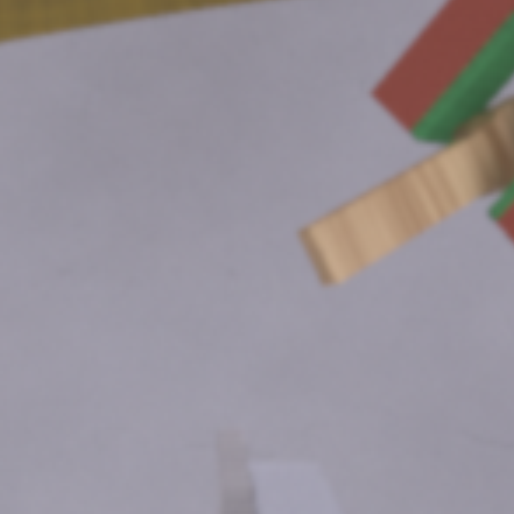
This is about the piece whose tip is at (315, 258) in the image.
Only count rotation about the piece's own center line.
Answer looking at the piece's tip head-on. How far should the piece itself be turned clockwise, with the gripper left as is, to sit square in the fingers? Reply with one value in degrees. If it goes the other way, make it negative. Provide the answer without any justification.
-29
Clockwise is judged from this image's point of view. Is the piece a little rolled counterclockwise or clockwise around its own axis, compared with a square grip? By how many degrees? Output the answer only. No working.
Clockwise, 29°
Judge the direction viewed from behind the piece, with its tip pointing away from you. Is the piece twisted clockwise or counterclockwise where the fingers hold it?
Counterclockwise
